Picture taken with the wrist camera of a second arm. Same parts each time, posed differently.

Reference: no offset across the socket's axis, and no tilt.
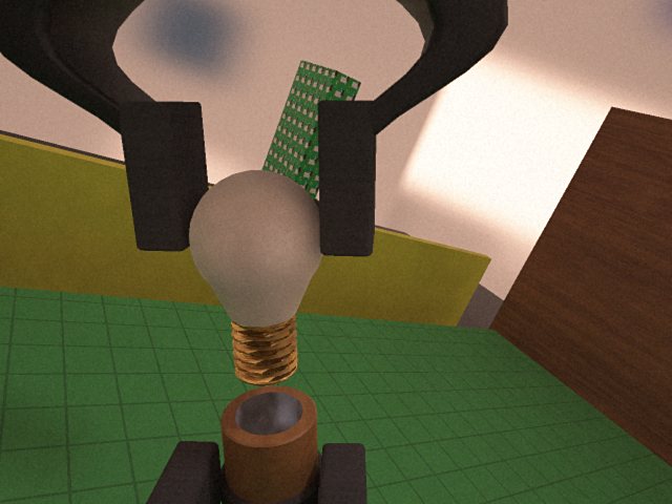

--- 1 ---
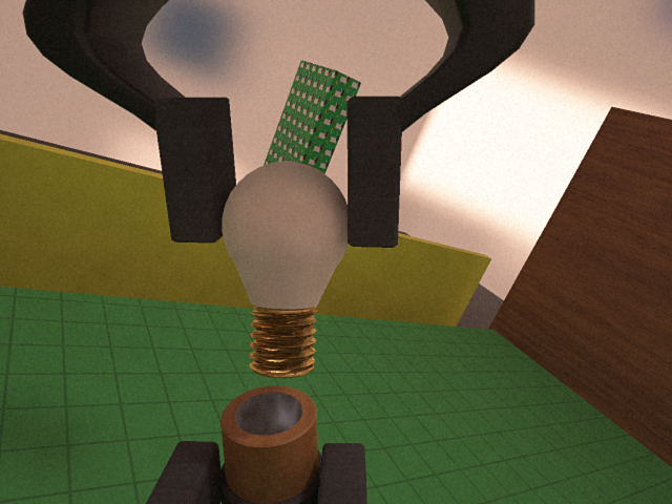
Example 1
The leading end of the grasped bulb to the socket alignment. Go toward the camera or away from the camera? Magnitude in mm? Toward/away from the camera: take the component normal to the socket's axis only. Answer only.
away, 3.8 mm
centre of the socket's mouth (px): [269, 412]
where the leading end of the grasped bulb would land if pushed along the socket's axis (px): [284, 421]
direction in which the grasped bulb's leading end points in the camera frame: [-0.04, 1.00, 0.04]

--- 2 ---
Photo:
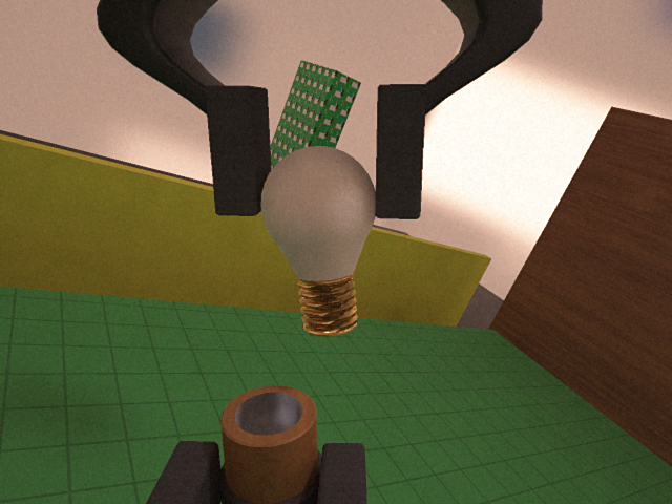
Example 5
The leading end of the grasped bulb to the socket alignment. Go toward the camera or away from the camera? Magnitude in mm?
toward, 12.6 mm
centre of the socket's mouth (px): [269, 412]
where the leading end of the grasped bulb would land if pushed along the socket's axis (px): [331, 377]
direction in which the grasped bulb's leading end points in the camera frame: [0.08, 0.97, 0.24]

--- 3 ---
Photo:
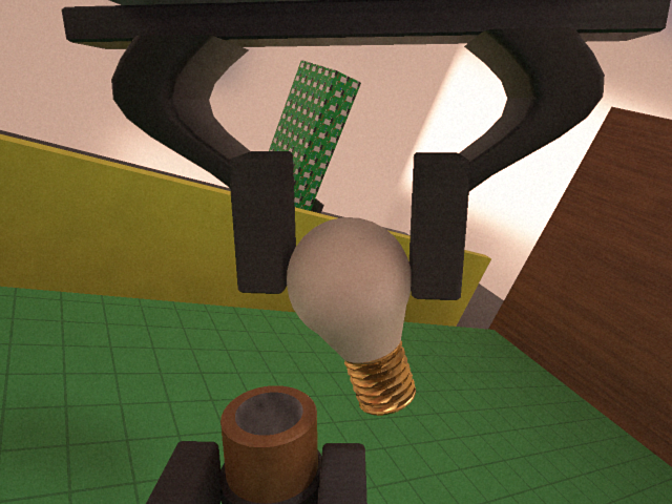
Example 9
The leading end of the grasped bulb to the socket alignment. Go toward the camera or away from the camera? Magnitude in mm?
toward, 1.6 mm
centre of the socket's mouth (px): [269, 412]
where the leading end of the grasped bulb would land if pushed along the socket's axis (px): [387, 404]
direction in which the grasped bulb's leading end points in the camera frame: [0.30, 0.92, 0.25]

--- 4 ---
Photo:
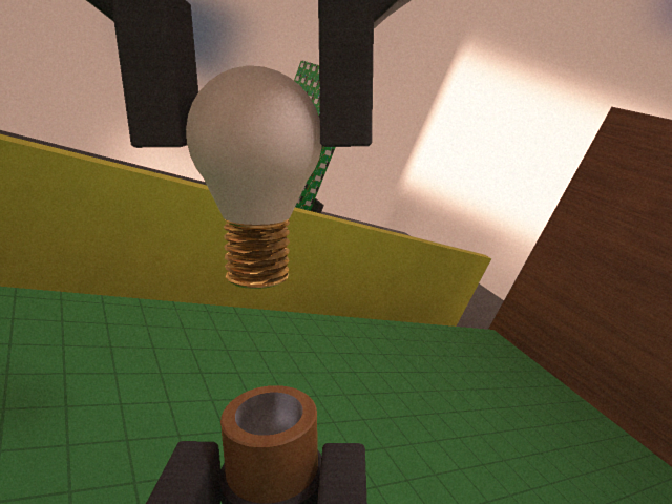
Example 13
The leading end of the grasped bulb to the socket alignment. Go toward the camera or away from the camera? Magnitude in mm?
toward, 6.5 mm
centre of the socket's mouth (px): [269, 412]
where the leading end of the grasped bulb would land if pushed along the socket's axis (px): [264, 395]
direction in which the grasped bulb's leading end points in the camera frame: [-0.05, 0.95, 0.30]
